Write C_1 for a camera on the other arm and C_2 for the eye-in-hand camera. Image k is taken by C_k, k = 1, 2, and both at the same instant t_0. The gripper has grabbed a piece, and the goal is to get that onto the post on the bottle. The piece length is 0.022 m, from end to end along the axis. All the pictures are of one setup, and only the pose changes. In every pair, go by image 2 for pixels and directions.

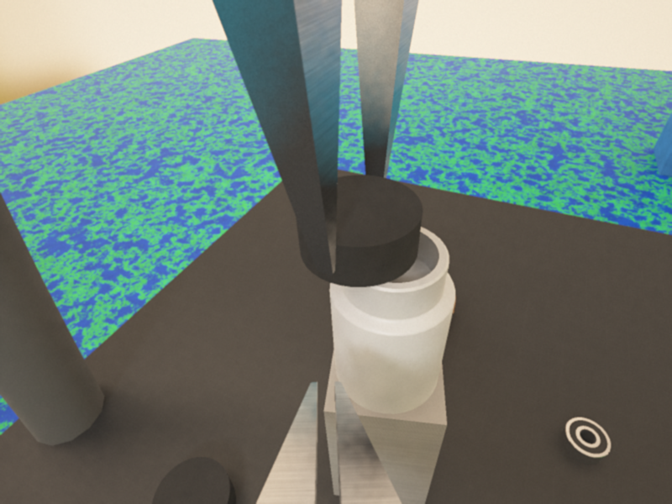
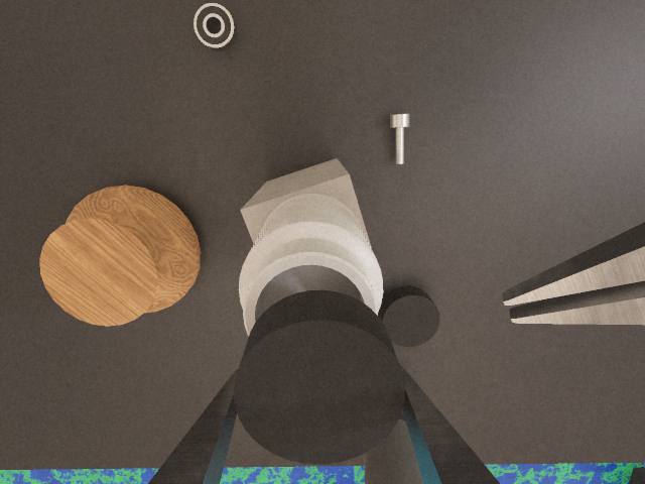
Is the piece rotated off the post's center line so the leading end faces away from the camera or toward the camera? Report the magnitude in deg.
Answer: 0°
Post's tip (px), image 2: (310, 317)

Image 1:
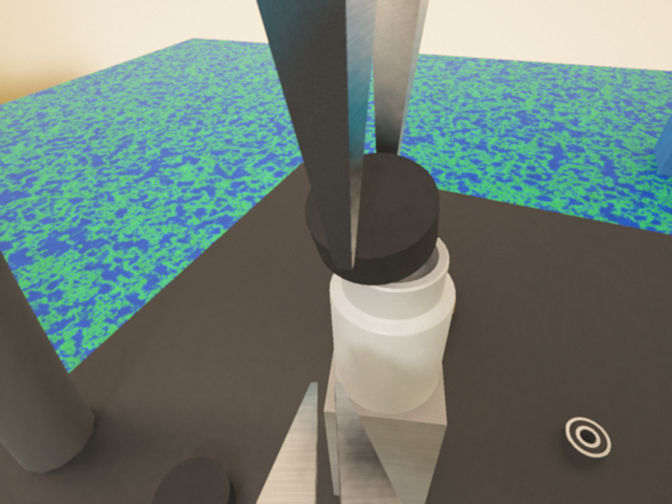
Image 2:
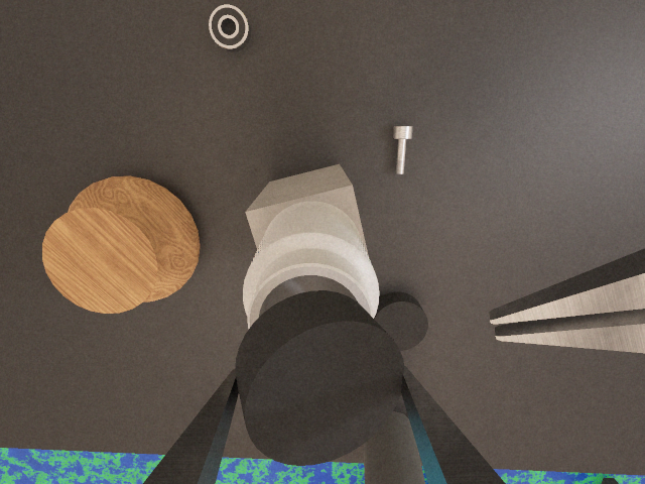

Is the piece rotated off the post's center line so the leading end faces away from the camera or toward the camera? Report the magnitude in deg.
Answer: Toward, 1°
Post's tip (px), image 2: (310, 323)

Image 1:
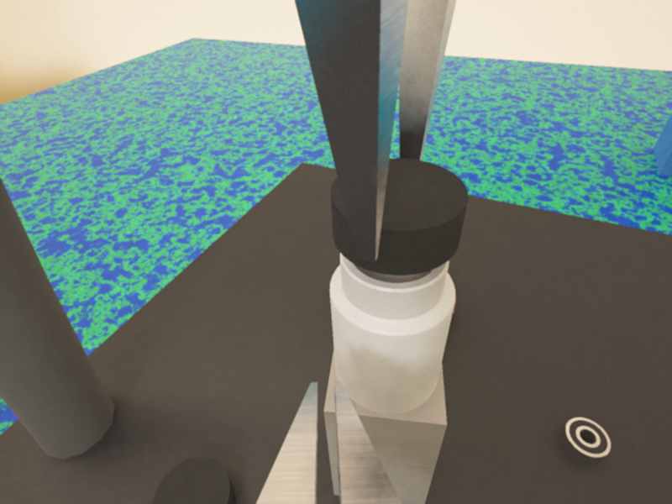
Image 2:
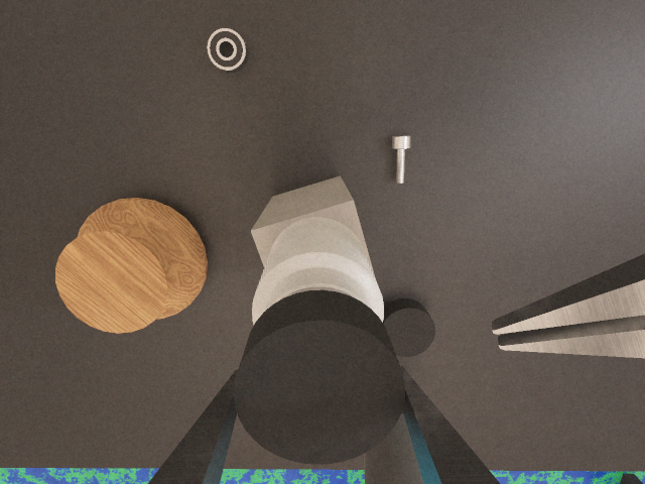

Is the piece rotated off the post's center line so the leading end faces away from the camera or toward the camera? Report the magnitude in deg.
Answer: 0°
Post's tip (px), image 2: (318, 340)

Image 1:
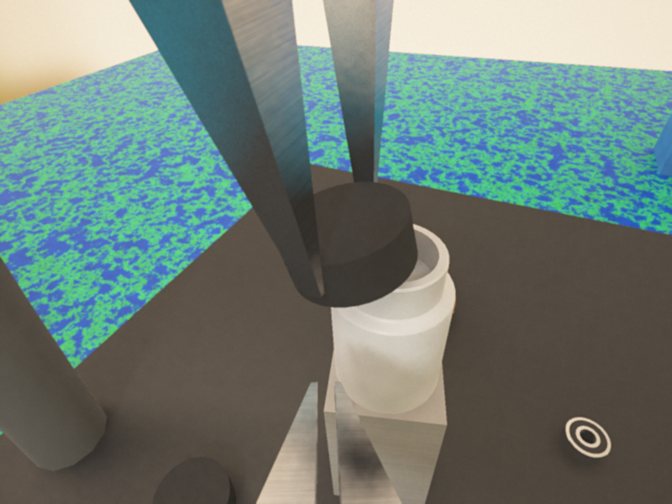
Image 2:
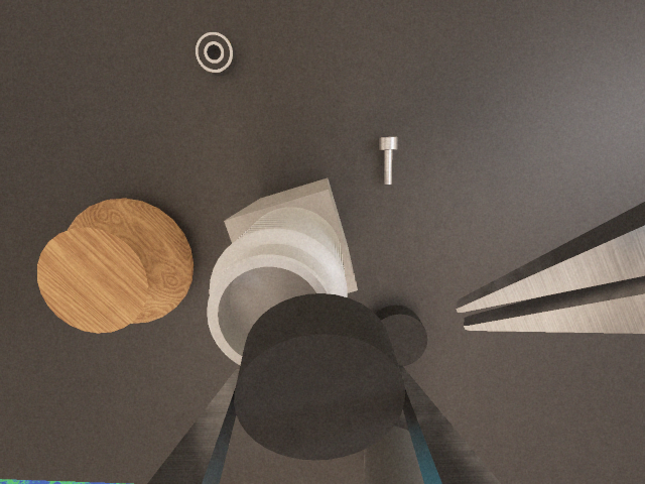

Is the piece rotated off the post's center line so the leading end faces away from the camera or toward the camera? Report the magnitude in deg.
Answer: Toward, 11°
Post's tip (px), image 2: (270, 317)

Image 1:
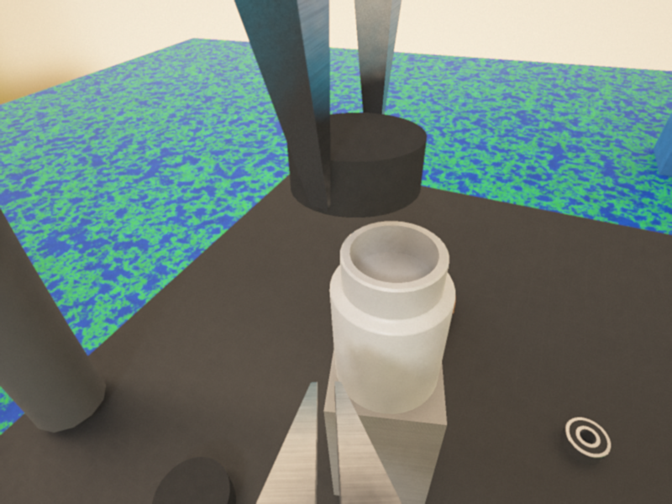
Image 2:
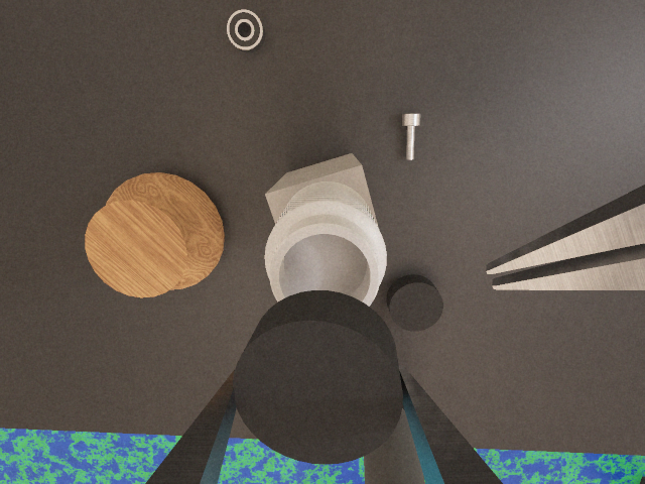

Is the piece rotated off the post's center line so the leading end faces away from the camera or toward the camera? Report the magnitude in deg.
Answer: 0°
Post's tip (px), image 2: (324, 278)

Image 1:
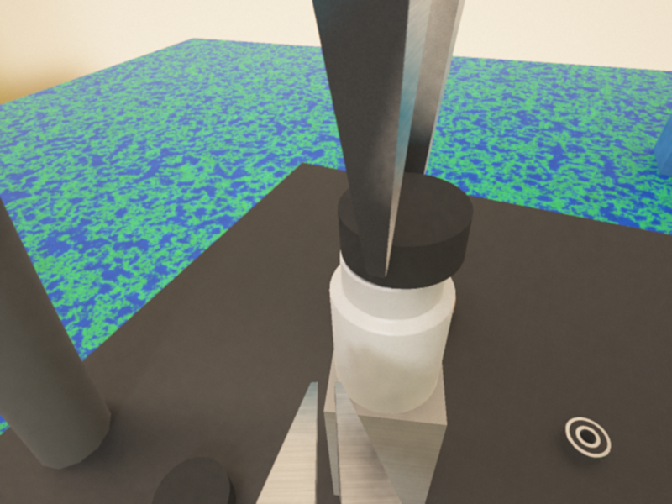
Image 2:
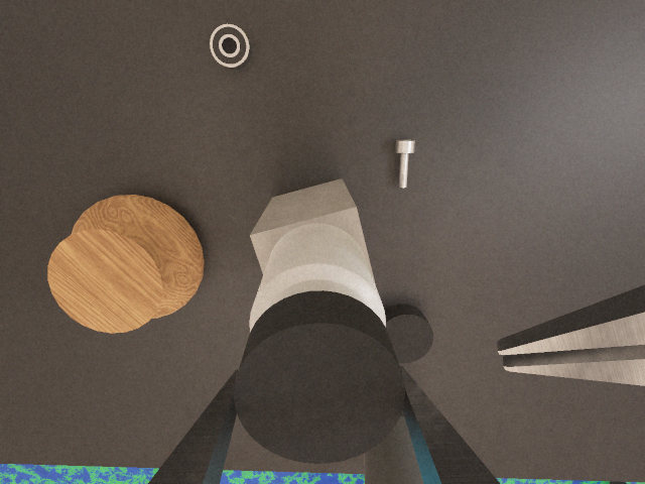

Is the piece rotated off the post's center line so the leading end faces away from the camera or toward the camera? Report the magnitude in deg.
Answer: Toward, 1°
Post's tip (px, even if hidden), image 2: (318, 357)
